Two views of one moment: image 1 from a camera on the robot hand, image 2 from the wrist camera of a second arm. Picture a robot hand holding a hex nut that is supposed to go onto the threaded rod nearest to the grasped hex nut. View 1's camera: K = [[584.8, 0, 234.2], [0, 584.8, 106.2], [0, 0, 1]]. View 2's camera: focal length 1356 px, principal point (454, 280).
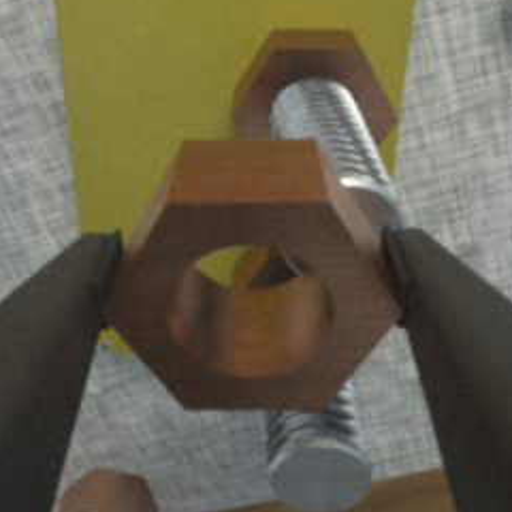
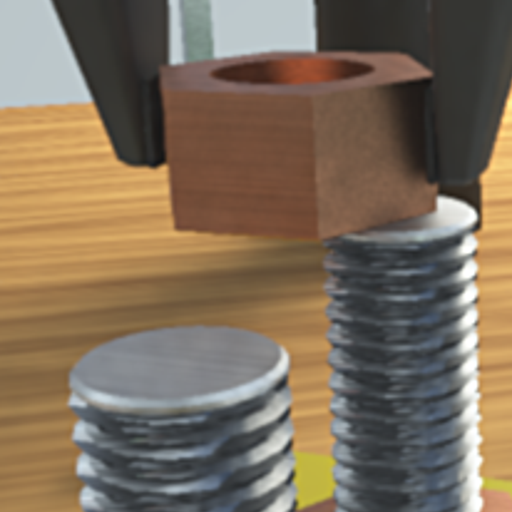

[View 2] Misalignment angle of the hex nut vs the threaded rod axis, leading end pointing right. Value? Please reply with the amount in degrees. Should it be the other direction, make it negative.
0

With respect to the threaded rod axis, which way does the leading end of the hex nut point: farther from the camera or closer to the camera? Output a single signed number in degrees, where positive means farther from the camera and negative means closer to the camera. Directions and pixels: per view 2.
0

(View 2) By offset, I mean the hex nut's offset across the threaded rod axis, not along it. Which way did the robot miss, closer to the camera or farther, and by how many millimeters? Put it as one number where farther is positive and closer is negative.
+6.8 mm

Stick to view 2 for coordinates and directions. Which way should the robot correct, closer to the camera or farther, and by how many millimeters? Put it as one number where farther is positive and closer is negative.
-6.8 mm

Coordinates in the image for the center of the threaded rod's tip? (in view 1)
(342, 237)

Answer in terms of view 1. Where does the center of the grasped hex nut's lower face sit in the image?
(251, 235)

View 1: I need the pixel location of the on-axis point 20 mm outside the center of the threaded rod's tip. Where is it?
(361, 316)

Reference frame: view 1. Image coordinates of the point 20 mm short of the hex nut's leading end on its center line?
(250, 313)

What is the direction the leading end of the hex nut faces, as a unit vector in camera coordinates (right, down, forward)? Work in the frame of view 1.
[0.03, -0.38, 0.93]

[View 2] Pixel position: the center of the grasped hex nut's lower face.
(299, 203)

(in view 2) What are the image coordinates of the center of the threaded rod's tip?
(398, 212)

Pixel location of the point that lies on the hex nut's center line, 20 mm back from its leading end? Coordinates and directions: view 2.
(292, 73)

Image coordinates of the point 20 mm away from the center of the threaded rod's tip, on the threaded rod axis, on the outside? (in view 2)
(395, 78)

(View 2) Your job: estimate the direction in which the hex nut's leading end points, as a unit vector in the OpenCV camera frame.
[0.02, 0.95, 0.30]

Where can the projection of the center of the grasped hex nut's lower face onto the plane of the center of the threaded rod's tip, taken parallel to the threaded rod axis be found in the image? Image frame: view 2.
(299, 204)

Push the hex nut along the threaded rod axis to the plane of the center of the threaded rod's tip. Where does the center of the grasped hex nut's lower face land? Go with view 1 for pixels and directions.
(251, 234)

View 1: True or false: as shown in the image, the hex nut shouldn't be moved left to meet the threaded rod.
True

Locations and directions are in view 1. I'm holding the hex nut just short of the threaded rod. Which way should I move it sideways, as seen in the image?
Right.
